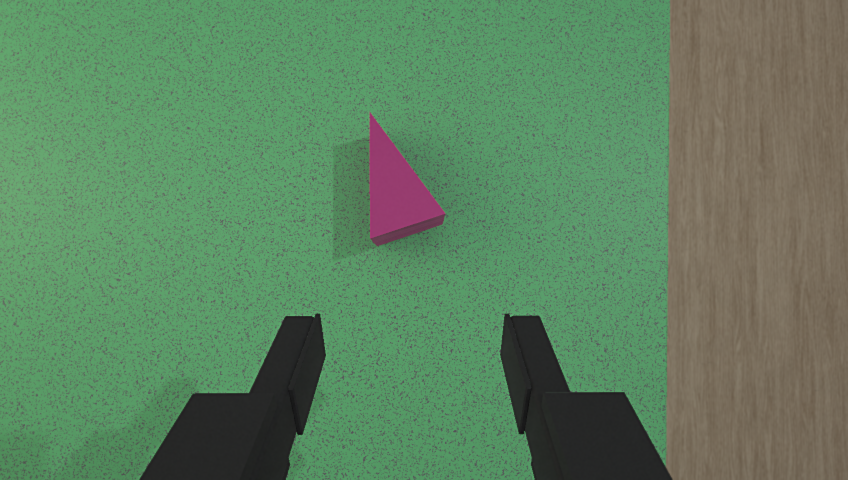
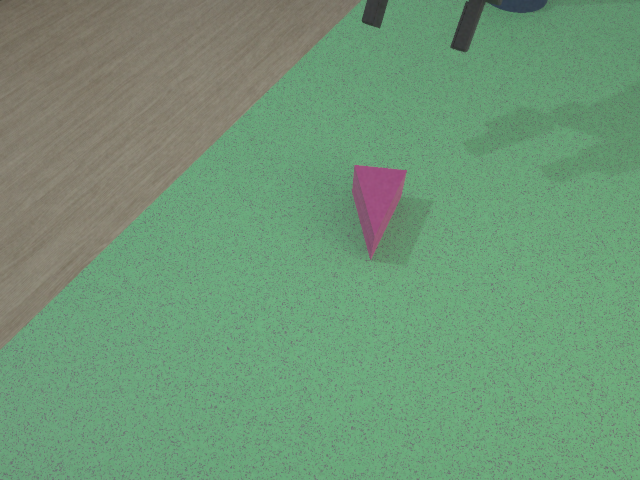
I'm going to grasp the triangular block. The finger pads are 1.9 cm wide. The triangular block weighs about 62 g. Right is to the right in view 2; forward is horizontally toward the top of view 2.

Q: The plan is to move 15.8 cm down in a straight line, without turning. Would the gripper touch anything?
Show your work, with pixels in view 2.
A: Path of the gripper's tip: [413, 37] to [389, 171]
Height above the table: 13.4 cm to -2.4 cm
After 13.0 cm, a finger hits the table at [365, 141].
Answer: Yes.
